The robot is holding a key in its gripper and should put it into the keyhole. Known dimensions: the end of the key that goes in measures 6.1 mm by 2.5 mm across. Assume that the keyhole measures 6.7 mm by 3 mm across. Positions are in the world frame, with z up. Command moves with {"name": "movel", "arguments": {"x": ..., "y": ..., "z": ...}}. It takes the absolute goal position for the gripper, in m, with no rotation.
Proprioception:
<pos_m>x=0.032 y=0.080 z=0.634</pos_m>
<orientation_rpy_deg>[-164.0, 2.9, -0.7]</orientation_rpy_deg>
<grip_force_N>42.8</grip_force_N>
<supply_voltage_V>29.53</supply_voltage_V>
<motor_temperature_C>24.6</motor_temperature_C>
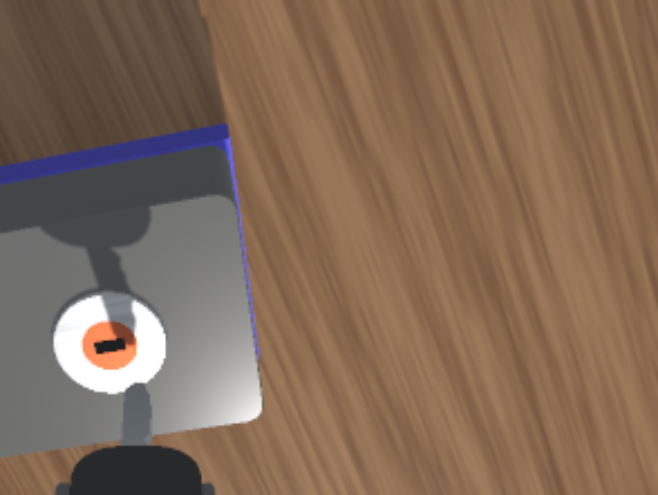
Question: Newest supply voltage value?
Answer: 29.53 V
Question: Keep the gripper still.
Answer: {"name": "movel", "arguments": {"x": 0.032, "y": 0.080, "z": 0.634}}
